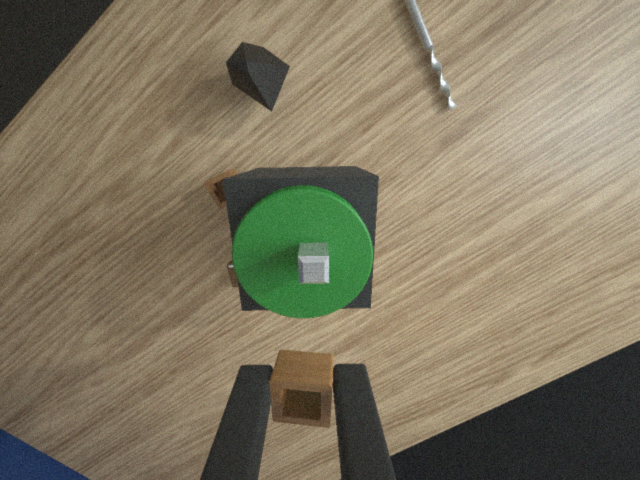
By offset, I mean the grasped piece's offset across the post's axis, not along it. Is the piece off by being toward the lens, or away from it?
Away from the lens, 39.7 mm.

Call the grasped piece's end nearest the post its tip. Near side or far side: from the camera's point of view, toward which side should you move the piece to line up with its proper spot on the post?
Near side

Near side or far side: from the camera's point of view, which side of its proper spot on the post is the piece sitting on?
Far side

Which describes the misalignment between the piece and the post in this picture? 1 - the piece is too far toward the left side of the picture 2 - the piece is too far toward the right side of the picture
1

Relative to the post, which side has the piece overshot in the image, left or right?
Left

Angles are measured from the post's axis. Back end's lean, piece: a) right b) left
b

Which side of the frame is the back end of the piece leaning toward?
Left
